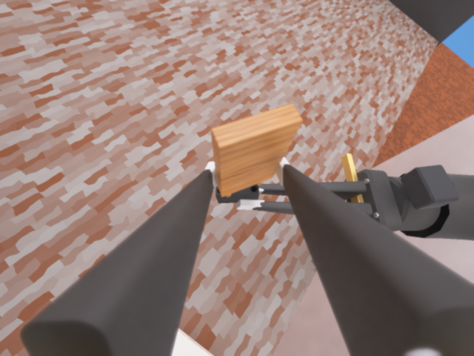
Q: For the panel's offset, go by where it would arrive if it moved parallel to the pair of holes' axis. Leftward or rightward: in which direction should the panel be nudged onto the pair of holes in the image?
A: Leftward
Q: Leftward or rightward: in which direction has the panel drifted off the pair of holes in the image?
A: Rightward
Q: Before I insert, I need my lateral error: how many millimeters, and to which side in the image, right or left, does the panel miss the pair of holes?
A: 5 mm, right
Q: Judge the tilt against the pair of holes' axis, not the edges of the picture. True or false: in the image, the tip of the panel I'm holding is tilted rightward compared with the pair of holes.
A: False
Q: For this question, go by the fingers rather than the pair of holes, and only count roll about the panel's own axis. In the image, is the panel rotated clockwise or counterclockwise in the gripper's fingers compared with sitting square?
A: counterclockwise
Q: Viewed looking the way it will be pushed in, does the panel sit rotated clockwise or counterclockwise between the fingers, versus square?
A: counterclockwise
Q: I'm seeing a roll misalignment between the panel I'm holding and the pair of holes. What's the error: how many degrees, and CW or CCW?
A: 20° CCW
